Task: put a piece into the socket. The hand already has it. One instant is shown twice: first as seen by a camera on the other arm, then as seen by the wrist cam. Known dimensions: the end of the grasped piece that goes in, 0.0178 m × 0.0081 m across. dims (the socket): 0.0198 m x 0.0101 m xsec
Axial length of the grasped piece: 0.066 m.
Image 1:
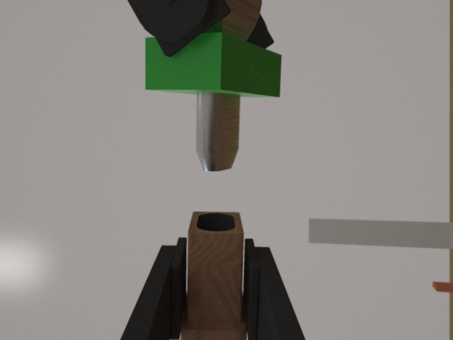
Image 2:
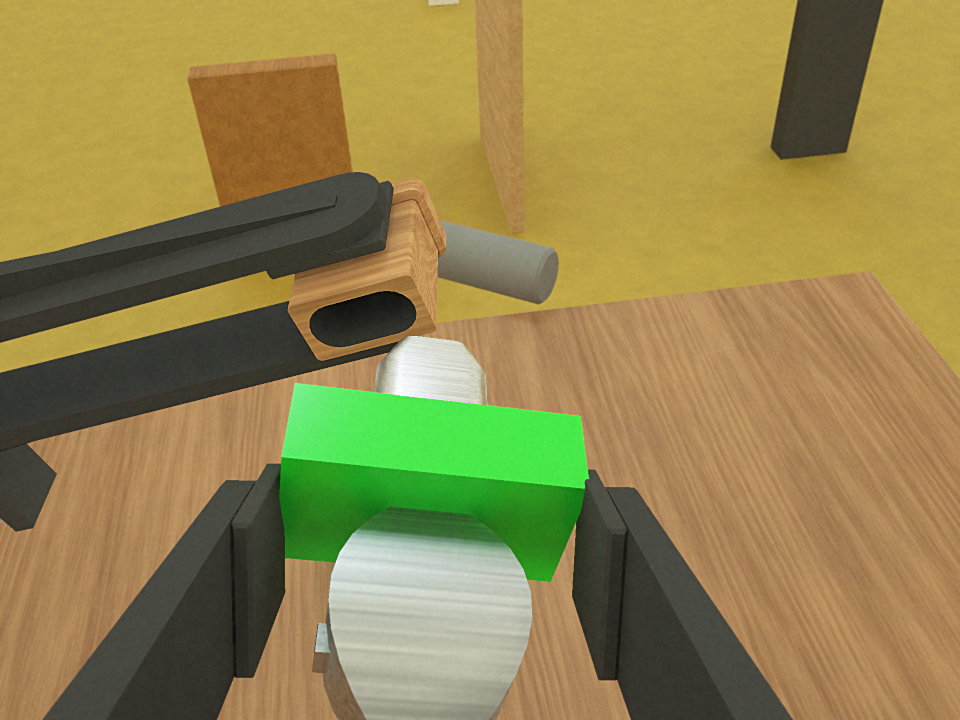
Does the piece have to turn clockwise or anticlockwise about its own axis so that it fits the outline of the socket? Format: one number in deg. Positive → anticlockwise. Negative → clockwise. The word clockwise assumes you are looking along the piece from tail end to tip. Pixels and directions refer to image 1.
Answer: +28

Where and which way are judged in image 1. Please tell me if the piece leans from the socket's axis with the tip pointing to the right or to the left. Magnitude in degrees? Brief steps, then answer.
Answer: Tip at (217, 169)
30 mm back along its center line: (220, 65)
If it were straight, that would be at (219, 65)
The difference has a component of 0.3 px to the right
At about 3.47 px/mm, that's 0.3 / 3.47 = 0.1 mm
Its tail end leans asin(0.1 / 30) = 0° that way
So: 0 degrees

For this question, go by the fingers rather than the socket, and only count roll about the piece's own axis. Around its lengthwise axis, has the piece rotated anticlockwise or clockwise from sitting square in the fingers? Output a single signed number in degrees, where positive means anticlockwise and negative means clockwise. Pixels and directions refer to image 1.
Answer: -7

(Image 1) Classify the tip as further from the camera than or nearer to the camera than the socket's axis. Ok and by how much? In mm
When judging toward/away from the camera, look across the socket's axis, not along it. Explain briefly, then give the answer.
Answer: Image 1: tip at (217, 169), socket at (216, 221)
Image 2: tip at (432, 350), socket at (362, 319)
Let g be the gap along the axis, d the offset away from image 1's camera, and s the offset to the right in image 1
s ≈ 0.1 mm
In image 1 it looks 15.5 mm out along the axis: 0.97 g + 0.24 d = 15.5
In image 2 it looks 12.0 mm across the axis (right is positive): 0.88 d + 0.47 s = 12.0
Solving: g = 12.6 mm, d = 13.6 mm
So: Further, 13.6 mm
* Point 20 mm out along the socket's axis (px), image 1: (217, 147)
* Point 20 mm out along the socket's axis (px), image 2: (353, 400)
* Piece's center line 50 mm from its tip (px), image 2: (424, 620)
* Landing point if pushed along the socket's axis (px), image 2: (434, 301)
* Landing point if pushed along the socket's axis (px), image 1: (216, 210)

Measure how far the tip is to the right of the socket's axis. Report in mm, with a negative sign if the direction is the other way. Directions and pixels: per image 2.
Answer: +12.3
